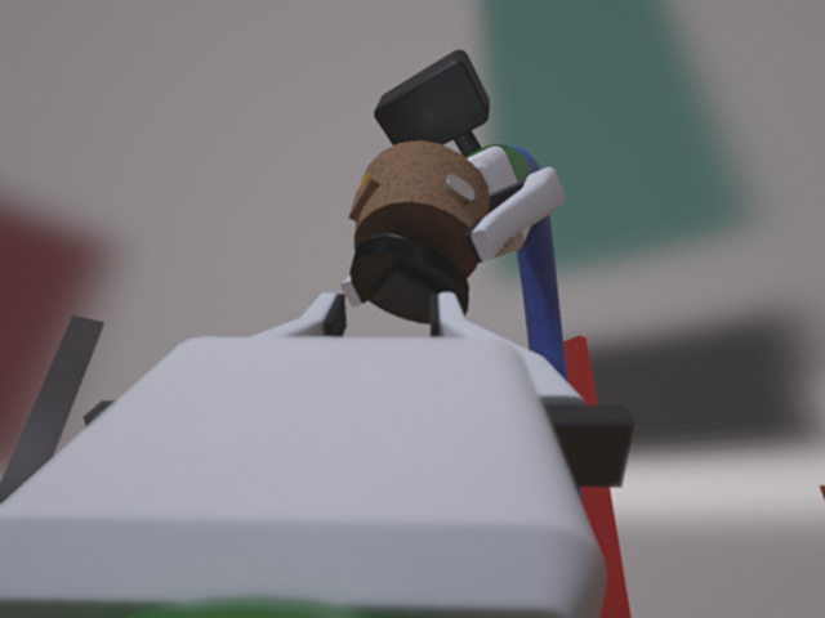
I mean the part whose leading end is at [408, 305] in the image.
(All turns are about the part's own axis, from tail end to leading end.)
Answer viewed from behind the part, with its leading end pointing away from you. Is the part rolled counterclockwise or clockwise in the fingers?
Clockwise
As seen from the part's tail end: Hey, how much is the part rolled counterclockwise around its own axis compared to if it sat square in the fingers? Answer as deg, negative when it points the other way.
-23
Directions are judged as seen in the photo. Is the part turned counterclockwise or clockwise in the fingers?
Counterclockwise
